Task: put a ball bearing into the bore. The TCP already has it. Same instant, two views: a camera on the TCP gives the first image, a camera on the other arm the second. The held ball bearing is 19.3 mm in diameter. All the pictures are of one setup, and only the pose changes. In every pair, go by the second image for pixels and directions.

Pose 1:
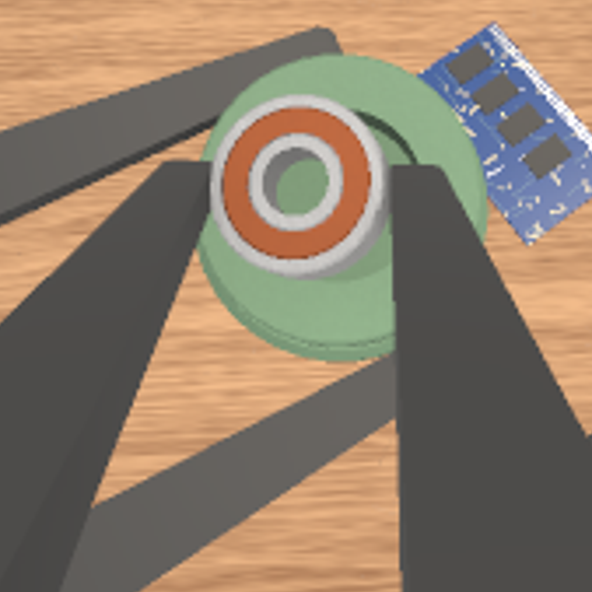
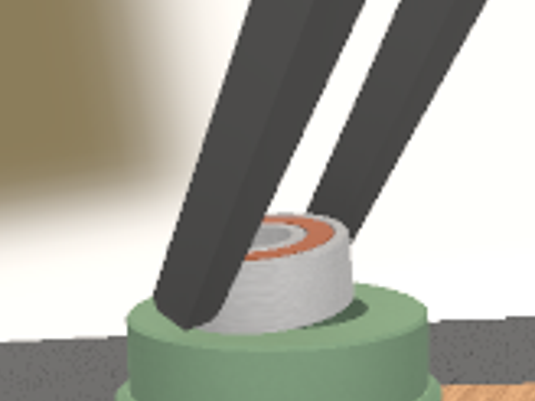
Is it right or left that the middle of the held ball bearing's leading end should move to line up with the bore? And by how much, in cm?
Right, 0.2 cm
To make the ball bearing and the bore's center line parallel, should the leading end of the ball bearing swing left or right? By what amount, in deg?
Left, 4.5 degrees
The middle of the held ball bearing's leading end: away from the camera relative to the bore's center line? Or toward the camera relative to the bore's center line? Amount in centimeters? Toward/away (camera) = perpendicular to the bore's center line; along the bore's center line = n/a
Toward, 0.3 cm
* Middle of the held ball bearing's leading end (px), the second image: (264, 300)

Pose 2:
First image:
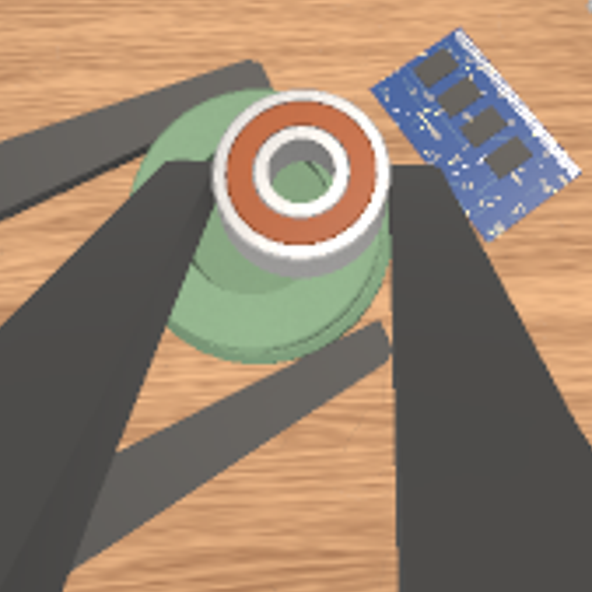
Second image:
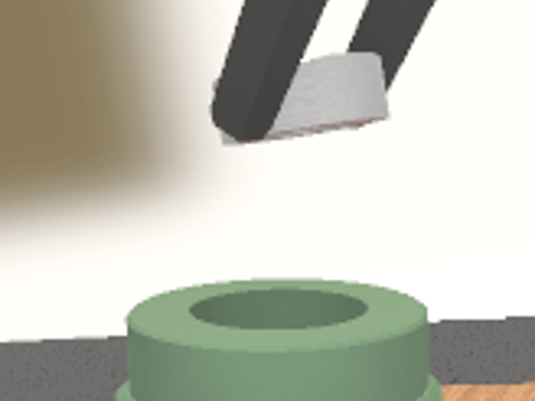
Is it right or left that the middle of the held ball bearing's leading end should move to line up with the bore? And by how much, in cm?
Left, 0.3 cm
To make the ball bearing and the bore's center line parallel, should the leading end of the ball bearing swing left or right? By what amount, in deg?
Left, 9.0 degrees
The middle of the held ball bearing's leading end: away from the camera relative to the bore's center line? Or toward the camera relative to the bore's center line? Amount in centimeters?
Away, 0.6 cm
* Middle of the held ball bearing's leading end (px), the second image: (306, 131)
